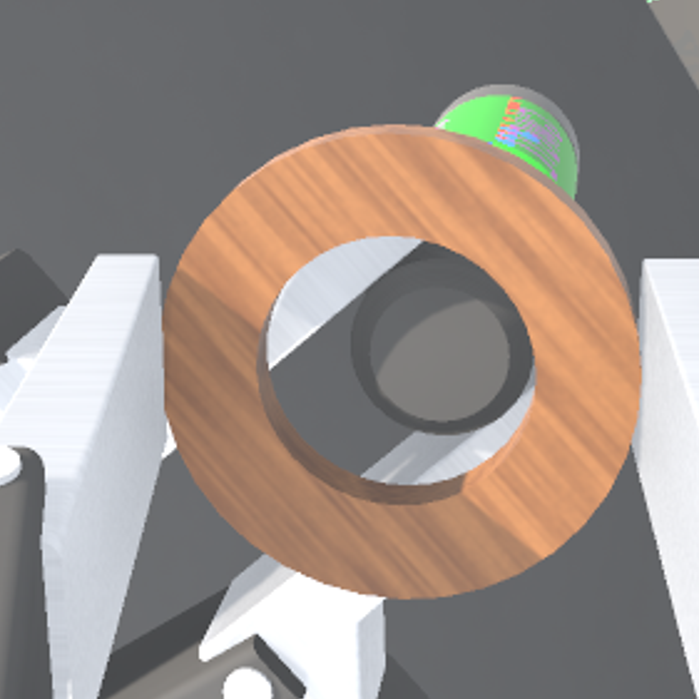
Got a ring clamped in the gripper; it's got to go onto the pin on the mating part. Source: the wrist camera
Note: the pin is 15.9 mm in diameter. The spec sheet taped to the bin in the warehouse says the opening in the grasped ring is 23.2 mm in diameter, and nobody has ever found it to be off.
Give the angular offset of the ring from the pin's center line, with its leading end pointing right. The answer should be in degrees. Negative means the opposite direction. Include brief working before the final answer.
Leading end at [401, 356]
10 mm back along its center line: [386, 394]
If it were straight, that would be at [386, 394]
The difference has a component of 0.0 px left
At about 12.64 px/mm, that's 0.0 / 12.64 = 0.0 mm
Its back end leans asin(0.0 / 10) = 0° that way
=> 0
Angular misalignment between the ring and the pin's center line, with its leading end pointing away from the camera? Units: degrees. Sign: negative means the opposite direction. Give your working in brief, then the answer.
Leading end at [401, 356]
10 mm back along its center line: [386, 394]
If it were straight, that would be at [386, 394]
The difference has a component of 0.0 px towards the camera
At about 11.9 px/mm, that's 0.0 / 11.9 = 0.0 mm
Its back end leans asin(0.0 / 10) = 0° that way
=> 0
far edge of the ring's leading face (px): [328, 559]
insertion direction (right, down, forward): [0.16, -0.21, 0.96]
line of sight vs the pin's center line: 18°
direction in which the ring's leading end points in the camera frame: [0.16, -0.21, 0.96]
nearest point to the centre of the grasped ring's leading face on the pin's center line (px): [438, 358]
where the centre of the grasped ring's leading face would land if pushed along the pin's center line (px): [402, 353]
